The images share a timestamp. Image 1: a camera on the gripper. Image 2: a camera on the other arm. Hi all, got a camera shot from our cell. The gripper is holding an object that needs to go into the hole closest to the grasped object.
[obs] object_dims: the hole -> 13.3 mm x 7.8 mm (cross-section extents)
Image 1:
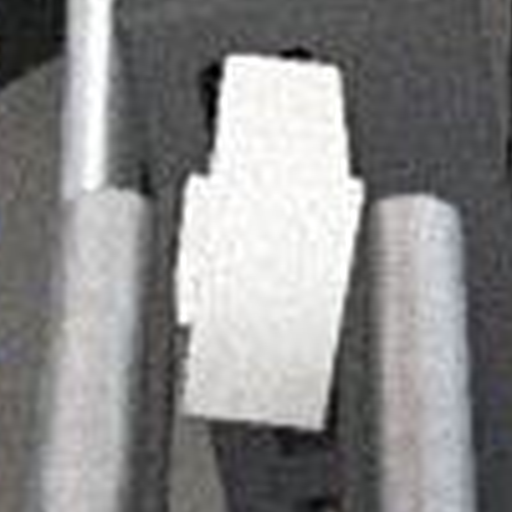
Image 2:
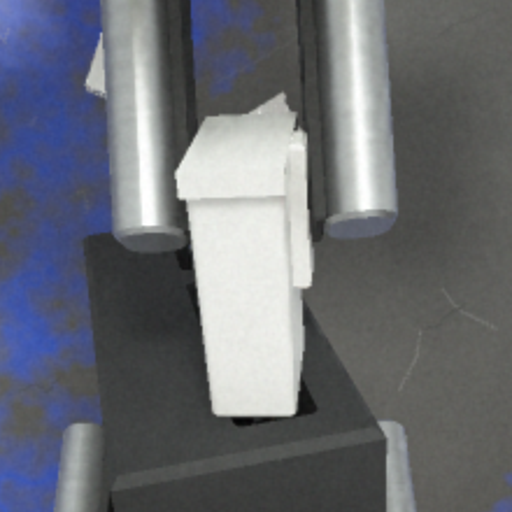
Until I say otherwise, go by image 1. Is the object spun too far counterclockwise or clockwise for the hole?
Clockwise
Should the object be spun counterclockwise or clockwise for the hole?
Counterclockwise
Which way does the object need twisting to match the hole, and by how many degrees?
Counterclockwise, 19°
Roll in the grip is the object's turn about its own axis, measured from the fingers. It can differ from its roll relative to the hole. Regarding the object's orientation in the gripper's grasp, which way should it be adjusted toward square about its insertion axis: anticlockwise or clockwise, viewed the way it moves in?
Anticlockwise
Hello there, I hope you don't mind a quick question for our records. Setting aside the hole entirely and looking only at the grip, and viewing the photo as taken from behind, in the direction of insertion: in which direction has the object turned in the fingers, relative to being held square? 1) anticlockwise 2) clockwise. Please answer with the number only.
2
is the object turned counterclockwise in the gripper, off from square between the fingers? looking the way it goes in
no
